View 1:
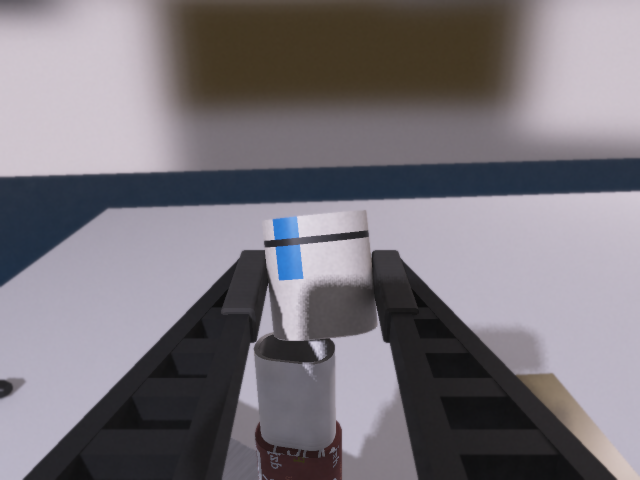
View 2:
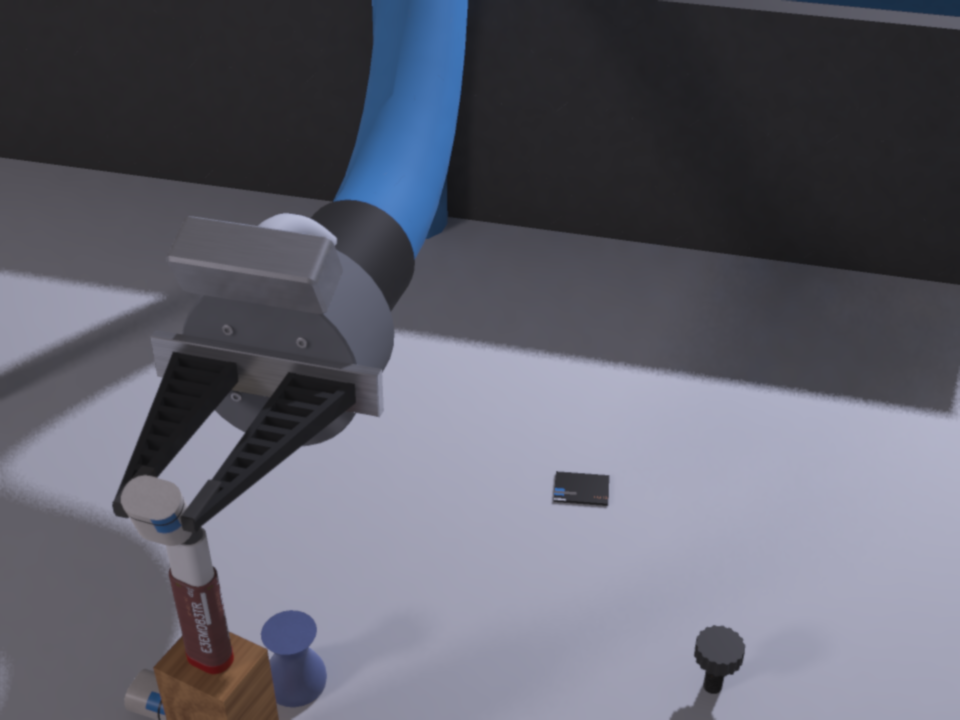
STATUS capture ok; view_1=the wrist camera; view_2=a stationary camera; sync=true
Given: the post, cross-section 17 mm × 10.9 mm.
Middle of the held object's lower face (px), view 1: (325, 330)
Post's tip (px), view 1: (294, 346)
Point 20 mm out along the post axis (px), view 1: (290, 259)
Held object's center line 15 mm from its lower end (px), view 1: (318, 258)
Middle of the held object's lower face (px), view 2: (166, 524)
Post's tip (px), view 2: (184, 532)
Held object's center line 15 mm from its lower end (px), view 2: (156, 507)
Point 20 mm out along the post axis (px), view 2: (176, 494)
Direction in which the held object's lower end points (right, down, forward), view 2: [0.01, 0.52, 0.85]
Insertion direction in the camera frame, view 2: [0.00, 0.78, 0.62]
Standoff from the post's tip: 3 mm
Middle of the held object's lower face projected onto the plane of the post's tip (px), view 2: (167, 530)
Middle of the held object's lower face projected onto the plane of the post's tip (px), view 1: (326, 343)

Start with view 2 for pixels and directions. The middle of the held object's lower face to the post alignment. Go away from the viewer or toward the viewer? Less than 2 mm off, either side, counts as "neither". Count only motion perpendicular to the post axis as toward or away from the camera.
Toward

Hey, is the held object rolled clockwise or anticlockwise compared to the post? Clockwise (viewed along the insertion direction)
Anticlockwise

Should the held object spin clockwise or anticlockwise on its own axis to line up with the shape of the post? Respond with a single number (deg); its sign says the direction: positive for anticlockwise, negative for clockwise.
-12

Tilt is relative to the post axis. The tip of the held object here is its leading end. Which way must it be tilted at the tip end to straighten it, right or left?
left

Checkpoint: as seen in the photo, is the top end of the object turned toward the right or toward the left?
left

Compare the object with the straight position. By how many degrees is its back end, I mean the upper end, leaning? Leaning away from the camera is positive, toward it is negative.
-19°

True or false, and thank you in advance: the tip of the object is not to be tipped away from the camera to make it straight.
True

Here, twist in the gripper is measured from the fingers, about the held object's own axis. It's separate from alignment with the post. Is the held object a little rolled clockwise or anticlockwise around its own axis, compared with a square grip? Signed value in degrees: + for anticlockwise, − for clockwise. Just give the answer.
-1
